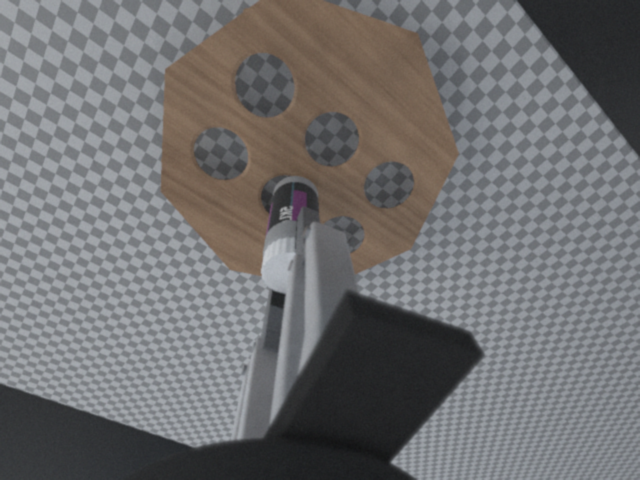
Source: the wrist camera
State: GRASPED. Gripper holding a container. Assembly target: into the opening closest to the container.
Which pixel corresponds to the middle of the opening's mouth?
[285, 199]

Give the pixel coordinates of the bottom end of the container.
[295, 195]

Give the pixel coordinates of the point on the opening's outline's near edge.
[287, 175]

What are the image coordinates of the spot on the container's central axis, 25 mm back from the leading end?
[294, 214]

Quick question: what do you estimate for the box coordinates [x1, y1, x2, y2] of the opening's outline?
[260, 175, 310, 221]

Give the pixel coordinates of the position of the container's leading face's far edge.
[294, 211]

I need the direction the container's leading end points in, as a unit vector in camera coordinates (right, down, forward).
[-0.02, -0.61, 0.79]

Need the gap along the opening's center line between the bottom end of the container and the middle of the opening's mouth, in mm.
4.4

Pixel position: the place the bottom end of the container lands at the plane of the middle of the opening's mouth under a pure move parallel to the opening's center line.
[296, 192]

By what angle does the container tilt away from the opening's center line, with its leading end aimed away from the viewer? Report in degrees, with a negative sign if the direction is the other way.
-6

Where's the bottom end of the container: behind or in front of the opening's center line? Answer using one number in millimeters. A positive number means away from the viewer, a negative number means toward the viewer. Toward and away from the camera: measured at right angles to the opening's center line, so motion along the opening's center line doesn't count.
-6.1

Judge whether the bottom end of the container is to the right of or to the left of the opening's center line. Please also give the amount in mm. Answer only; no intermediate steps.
6.8 mm right

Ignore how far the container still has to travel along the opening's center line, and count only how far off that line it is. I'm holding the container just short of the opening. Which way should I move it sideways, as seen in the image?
Left.

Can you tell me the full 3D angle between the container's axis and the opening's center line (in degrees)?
6
